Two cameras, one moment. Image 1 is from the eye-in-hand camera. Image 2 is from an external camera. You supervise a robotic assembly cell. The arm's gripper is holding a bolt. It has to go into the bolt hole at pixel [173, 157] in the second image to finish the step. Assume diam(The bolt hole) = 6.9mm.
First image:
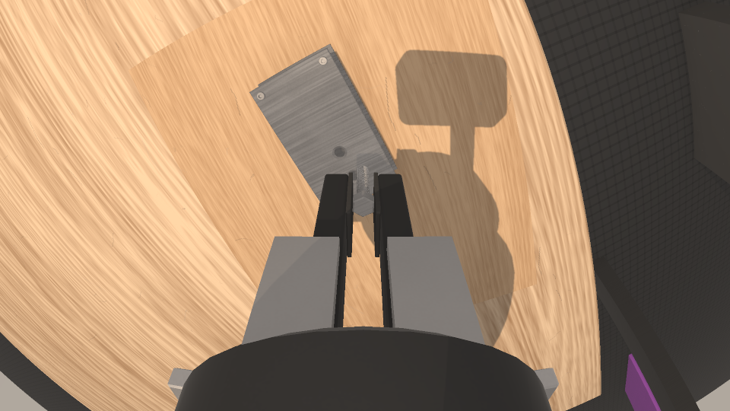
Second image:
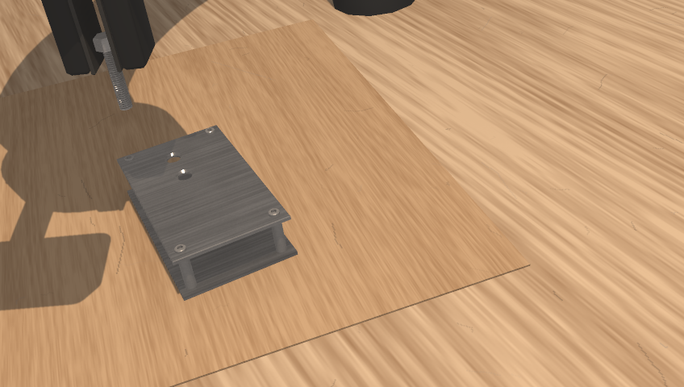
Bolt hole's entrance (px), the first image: (353, 176)
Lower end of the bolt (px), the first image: (362, 170)
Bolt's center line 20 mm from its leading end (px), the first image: (363, 190)
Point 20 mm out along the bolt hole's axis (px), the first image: (352, 191)
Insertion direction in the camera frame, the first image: [0.00, -0.50, 0.86]
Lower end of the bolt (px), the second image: (126, 107)
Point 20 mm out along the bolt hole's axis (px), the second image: (163, 123)
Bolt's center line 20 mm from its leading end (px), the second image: (114, 66)
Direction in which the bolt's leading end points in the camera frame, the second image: [0.13, 0.83, 0.54]
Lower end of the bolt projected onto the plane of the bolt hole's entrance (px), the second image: (151, 188)
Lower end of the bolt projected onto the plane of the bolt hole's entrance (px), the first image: (362, 139)

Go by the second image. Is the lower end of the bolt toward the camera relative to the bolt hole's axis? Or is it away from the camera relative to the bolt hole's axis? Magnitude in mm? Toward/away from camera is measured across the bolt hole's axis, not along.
Toward, 22.8 mm

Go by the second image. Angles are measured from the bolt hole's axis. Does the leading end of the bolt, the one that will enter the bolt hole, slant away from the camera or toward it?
toward
